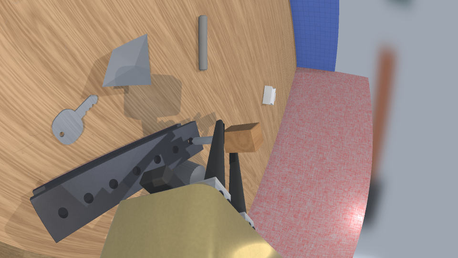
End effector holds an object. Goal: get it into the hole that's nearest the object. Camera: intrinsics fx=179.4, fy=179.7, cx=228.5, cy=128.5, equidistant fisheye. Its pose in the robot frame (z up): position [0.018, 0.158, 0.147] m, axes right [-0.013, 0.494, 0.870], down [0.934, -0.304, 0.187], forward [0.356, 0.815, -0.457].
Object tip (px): x=192, y=141
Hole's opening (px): x=190, y=141
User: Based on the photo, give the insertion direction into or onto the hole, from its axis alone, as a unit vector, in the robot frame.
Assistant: [0.29, 0.00, -0.96]
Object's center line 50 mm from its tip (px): x=235, y=138
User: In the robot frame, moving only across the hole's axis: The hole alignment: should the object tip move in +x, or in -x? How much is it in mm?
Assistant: 0.0 mm
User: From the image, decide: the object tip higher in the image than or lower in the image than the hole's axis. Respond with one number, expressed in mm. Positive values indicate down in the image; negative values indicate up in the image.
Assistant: +0.3
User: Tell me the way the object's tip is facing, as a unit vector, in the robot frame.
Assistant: [0.29, 0.01, -0.96]
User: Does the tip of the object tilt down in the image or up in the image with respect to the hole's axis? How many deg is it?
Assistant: 0°
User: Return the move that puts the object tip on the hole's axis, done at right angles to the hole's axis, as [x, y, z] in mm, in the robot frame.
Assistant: [0.0, 0.8, 0.0]
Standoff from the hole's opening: 3.0 mm
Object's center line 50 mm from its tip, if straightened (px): x=235, y=138
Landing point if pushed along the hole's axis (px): x=190, y=141
